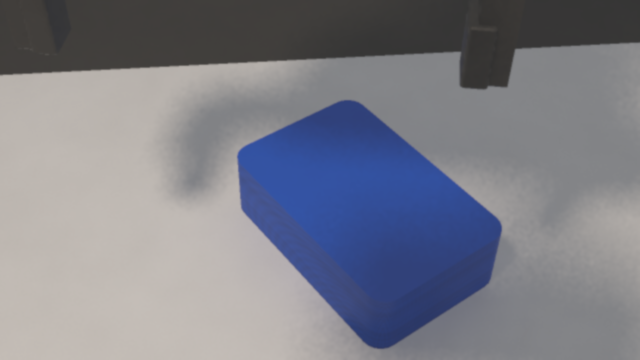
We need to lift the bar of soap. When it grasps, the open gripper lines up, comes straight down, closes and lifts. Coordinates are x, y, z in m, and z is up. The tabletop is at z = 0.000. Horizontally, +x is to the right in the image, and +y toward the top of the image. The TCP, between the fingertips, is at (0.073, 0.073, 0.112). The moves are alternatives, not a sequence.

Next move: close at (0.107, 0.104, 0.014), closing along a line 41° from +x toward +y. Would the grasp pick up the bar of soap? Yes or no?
Yes

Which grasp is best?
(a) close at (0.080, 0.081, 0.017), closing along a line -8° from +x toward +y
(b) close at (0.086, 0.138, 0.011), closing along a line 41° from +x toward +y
(b)
